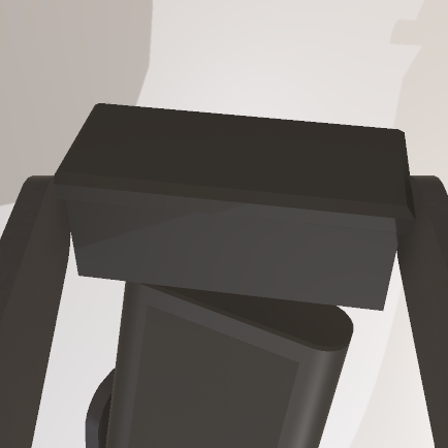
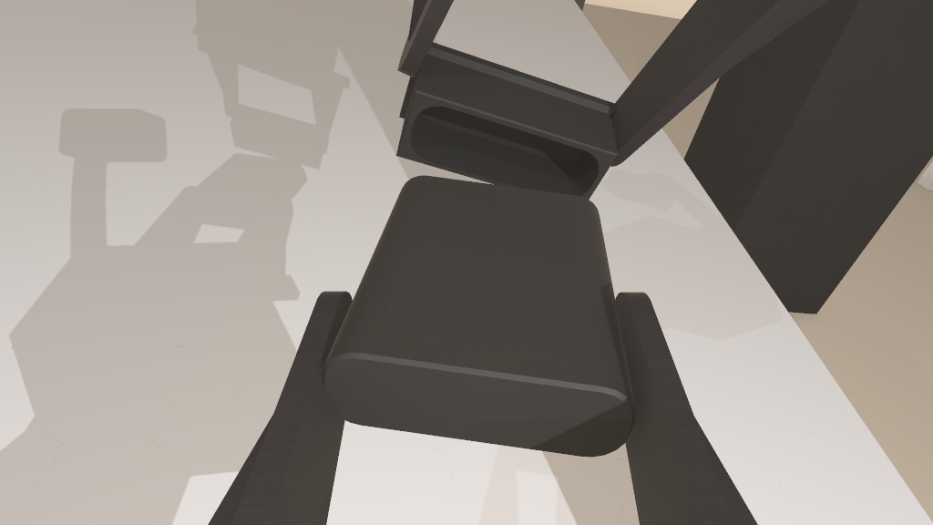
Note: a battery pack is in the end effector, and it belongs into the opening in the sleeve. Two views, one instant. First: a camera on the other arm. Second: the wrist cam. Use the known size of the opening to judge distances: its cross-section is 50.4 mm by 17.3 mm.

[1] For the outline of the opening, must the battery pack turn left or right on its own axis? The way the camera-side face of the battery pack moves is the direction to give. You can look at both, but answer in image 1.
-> Right

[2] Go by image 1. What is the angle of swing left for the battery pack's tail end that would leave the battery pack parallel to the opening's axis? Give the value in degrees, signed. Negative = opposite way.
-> -8

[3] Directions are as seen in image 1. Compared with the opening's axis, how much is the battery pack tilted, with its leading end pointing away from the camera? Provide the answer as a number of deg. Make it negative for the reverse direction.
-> 12

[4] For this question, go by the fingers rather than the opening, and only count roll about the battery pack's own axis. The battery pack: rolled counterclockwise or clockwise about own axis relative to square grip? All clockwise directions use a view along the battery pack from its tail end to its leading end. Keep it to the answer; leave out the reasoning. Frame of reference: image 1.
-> Clockwise

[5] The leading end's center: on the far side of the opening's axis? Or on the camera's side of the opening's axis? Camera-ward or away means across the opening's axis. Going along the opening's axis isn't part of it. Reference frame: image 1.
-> Far side

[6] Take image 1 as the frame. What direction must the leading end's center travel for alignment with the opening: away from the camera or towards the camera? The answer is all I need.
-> Towards
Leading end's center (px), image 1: x=238, y=292
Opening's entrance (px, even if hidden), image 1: x=235, y=253
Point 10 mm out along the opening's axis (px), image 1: x=234, y=289
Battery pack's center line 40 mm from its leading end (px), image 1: x=210, y=431
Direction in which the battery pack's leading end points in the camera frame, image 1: [0.16, -0.90, -0.40]
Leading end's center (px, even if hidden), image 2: x=498, y=213
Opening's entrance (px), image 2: x=505, y=155
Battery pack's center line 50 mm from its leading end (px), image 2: x=482, y=349
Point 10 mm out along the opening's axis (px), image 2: x=505, y=180
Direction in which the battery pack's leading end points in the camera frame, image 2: [0.09, -0.54, 0.84]
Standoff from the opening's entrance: 16.5 mm
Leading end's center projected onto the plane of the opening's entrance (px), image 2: x=499, y=171
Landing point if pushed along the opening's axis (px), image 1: x=240, y=233
